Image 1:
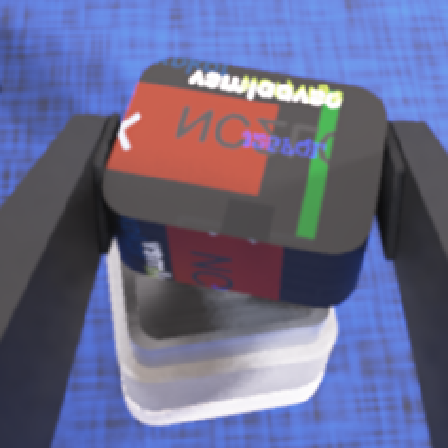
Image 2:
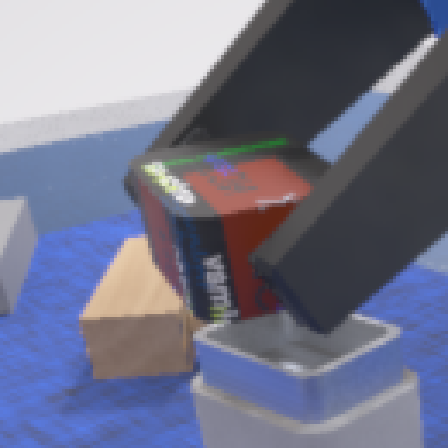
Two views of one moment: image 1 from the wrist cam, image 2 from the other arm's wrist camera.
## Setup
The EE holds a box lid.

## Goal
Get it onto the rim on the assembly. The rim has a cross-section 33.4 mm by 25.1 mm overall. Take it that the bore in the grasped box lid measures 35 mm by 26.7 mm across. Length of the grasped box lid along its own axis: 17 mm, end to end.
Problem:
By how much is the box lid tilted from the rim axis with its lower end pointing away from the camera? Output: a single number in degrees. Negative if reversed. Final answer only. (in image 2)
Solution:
3

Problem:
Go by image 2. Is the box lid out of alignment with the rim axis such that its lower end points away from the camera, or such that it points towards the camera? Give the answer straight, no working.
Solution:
Away

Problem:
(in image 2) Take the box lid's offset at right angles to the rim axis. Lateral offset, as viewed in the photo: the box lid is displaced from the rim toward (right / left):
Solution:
Left

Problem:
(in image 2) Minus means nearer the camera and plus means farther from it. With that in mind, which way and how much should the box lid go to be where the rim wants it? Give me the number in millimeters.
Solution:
-1 mm

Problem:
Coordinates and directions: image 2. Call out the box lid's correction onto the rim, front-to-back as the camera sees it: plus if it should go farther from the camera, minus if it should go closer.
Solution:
-1 mm

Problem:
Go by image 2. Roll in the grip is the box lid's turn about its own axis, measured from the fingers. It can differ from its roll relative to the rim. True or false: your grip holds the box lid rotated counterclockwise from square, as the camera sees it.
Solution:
False

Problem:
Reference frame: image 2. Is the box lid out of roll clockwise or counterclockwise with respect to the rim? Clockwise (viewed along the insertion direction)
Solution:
Clockwise

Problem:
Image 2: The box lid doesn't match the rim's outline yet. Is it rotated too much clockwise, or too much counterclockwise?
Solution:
It's rotated too much clockwise.
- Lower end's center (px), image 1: [248, 210]
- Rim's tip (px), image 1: [222, 267]
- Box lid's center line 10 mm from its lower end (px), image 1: [249, 175]
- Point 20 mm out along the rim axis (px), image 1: [226, 208]
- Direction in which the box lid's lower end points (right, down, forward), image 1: [-0.02, 0.54, 0.84]
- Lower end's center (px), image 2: [253, 270]
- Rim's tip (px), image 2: [296, 333]
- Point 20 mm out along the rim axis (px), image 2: [278, 221]
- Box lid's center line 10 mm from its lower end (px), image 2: [243, 213]
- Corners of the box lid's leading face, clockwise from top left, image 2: [145, 254], [293, 221], [372, 289], [204, 331]
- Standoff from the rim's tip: 12 mm
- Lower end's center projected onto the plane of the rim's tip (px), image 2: [264, 334]
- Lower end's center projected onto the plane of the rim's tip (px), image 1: [244, 244]
